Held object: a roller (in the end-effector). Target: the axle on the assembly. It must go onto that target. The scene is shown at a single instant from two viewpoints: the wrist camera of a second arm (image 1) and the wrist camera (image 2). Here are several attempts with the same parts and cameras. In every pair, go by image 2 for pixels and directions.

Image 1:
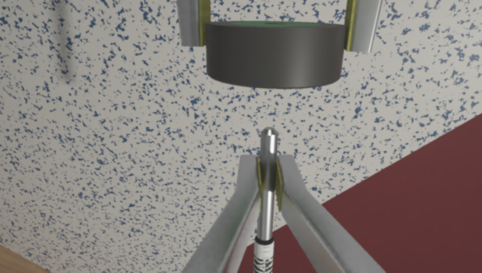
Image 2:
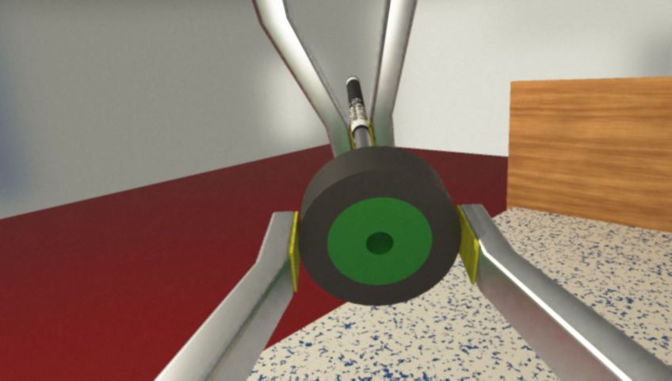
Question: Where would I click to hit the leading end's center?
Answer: (374, 213)

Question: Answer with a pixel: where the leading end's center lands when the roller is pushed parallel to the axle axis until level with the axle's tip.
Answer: (369, 184)

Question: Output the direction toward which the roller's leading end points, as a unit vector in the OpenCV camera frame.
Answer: [-0.01, -0.46, 0.89]

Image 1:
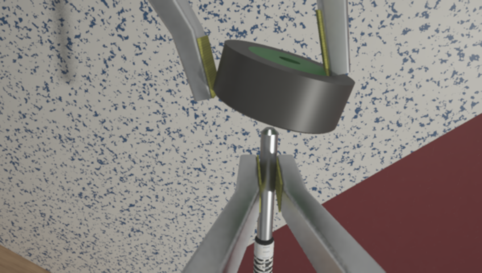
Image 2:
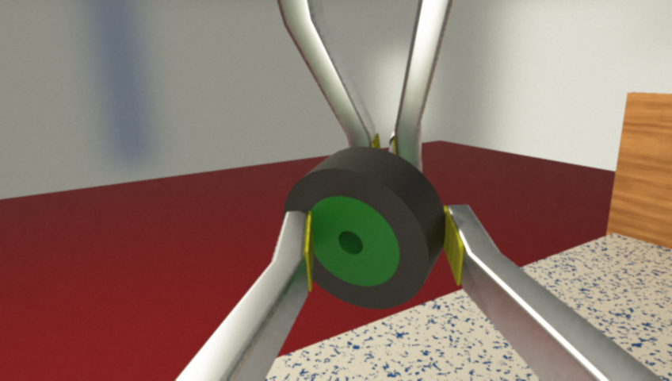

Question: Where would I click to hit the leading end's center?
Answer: (374, 214)

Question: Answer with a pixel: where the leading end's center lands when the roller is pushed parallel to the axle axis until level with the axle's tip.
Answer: (378, 201)

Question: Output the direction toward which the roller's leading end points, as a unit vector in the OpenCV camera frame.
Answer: [0.47, -0.43, 0.77]

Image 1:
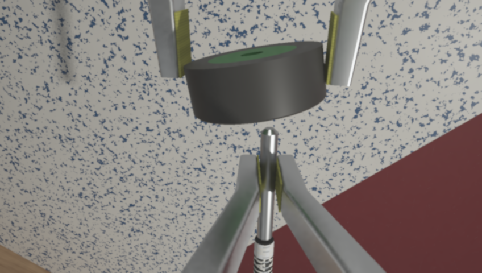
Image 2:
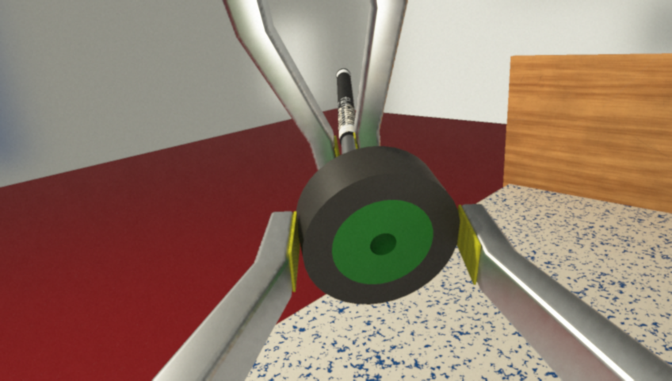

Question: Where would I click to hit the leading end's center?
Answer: (368, 211)

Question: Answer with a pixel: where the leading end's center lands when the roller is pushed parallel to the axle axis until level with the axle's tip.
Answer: (366, 193)

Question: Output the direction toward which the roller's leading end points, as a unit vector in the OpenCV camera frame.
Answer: [-0.19, -0.51, 0.84]

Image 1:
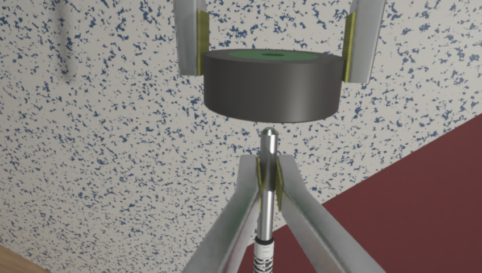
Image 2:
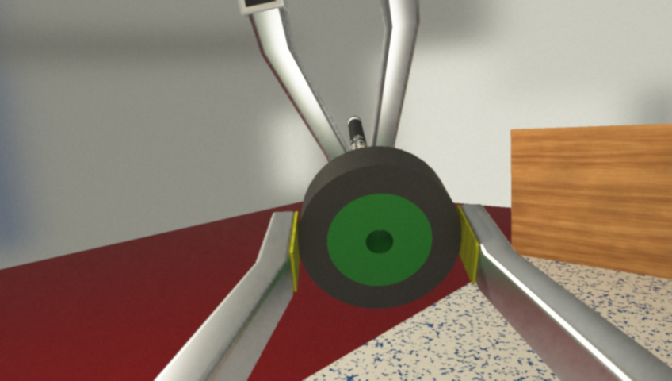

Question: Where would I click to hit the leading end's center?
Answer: (375, 215)

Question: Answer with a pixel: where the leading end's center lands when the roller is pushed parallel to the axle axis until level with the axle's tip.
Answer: (372, 202)

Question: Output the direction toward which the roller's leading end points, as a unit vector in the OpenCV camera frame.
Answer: [0.00, -0.39, 0.92]
